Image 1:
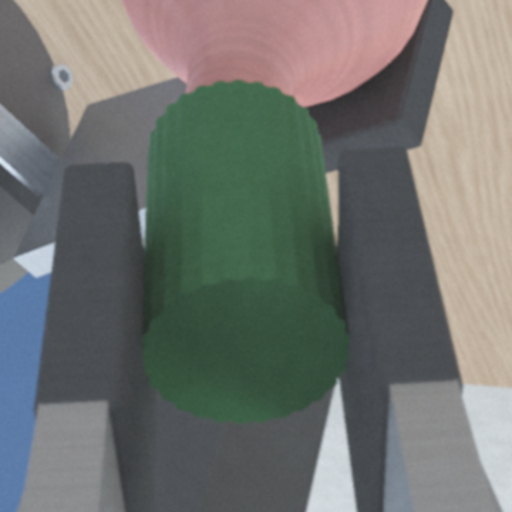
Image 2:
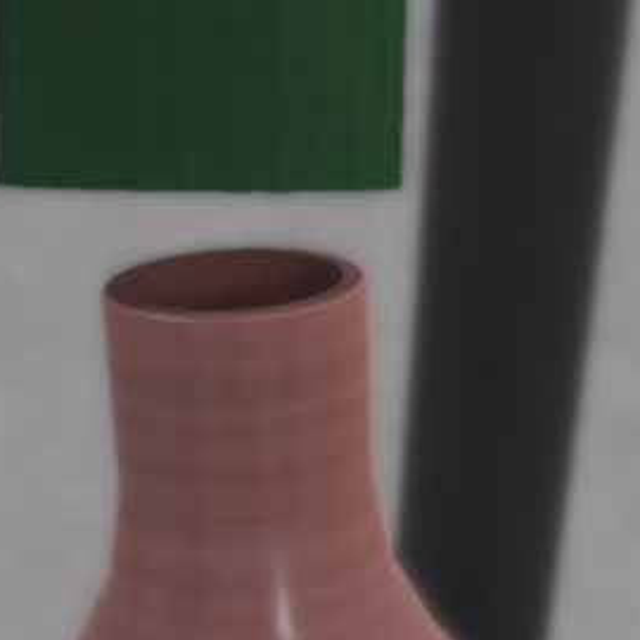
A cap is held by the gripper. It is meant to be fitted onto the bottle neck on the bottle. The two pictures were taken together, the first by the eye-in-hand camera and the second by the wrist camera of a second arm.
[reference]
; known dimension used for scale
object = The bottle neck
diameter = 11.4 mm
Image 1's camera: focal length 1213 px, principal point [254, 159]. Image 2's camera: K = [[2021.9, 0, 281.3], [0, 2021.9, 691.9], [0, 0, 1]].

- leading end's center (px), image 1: [234, 151]
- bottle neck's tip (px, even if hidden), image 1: [224, 150]
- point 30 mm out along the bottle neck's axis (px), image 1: [168, 375]
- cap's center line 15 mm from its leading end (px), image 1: [240, 250]
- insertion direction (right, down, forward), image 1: [0.14, -0.66, 0.74]
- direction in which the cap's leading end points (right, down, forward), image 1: [-0.05, -0.61, 0.79]
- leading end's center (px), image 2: [198, 186]
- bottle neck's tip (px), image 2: [233, 279]
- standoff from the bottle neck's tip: 3.3 mm
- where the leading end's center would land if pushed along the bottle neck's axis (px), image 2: [203, 261]
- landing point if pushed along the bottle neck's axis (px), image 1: [239, 130]
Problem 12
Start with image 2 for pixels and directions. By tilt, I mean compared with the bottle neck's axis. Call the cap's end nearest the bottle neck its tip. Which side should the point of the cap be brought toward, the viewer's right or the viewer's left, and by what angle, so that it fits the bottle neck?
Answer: The viewer's right, 4°
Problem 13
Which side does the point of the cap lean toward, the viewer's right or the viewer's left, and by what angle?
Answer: The viewer's left, 4°
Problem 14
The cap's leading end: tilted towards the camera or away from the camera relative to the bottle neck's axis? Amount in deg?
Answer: 11 deg towards
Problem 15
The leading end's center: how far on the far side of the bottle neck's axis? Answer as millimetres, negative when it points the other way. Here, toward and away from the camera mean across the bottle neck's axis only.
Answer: 3.2
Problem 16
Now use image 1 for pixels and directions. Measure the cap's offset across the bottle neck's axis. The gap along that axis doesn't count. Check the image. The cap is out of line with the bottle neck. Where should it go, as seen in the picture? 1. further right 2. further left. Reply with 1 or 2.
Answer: 2
